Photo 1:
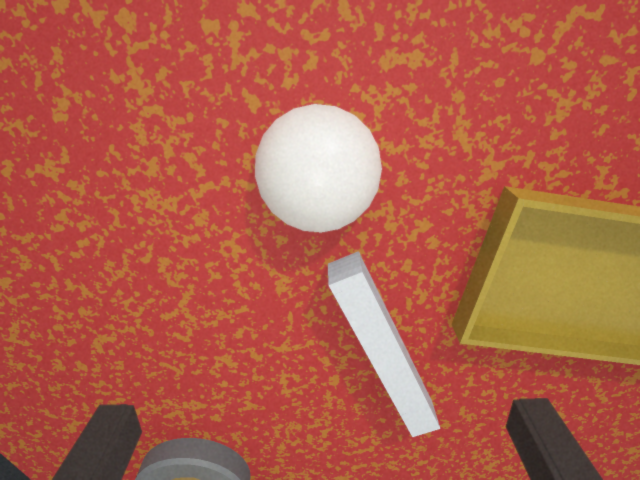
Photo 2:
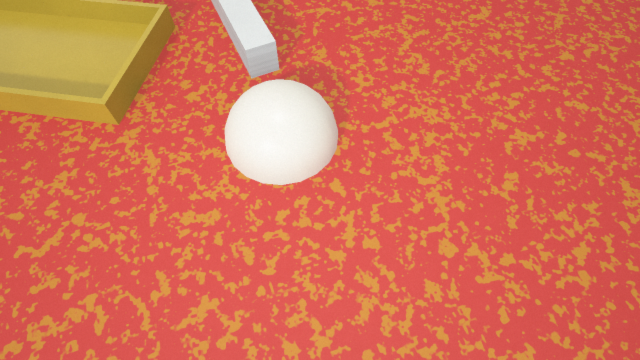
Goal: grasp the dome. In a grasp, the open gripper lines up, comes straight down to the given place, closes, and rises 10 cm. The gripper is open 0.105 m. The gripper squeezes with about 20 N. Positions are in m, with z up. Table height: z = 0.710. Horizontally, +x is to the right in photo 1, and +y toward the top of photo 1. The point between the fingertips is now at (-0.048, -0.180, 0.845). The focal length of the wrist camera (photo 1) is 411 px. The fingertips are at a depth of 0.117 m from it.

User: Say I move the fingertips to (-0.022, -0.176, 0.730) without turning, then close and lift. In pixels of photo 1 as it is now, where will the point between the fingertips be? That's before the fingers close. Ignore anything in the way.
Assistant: (371, 226)

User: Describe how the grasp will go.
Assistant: A finger catches its edge, and pushes it aside.

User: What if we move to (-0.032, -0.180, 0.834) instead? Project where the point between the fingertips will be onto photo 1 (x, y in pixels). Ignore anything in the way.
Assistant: (374, 385)

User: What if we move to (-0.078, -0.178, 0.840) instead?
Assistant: (222, 396)

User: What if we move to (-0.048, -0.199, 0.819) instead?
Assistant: (322, 389)
